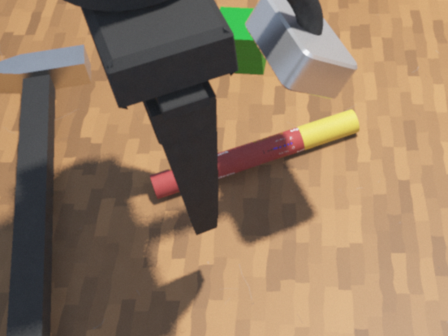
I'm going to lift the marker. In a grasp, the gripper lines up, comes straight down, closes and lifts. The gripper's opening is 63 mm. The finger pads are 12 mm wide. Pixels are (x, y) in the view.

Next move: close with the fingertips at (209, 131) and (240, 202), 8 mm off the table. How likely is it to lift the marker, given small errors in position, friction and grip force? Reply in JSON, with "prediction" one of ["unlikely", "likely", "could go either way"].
{"prediction": "likely"}
